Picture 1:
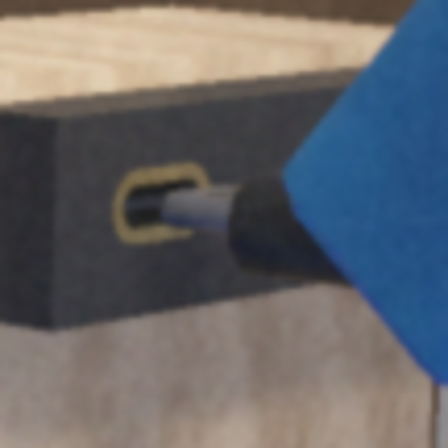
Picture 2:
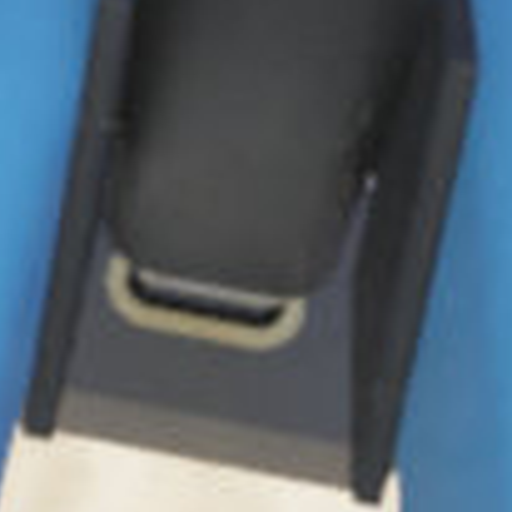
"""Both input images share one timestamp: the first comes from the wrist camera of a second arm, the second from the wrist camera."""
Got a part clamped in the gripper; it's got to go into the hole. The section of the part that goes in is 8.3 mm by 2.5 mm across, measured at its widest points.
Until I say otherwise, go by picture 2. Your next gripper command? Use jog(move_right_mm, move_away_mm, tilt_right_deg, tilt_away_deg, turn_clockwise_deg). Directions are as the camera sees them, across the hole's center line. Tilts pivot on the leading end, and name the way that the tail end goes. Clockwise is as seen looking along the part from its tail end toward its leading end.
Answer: jog(0.0, 0.1, 0, 0, 0)
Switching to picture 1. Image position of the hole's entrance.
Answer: x=161, y=203
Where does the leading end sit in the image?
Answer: x=196, y=206
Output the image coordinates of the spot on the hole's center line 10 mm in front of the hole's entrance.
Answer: x=277, y=219
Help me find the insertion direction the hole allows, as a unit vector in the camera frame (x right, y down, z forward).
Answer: [-0.77, -0.14, 0.63]
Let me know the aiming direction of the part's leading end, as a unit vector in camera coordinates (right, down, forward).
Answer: [-0.77, -0.14, 0.63]
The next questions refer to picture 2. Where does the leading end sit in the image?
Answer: x=210, y=274
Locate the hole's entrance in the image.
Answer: x=205, y=291
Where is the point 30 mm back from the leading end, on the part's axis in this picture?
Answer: x=275, y=29
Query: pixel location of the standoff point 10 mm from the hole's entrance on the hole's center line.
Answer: x=223, y=224
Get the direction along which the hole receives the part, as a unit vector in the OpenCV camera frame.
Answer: [-0.06, 0.55, 0.83]
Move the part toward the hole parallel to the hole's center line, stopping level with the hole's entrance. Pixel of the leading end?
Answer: x=205, y=294
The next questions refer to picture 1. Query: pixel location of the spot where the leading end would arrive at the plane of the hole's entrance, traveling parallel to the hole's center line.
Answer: x=162, y=201
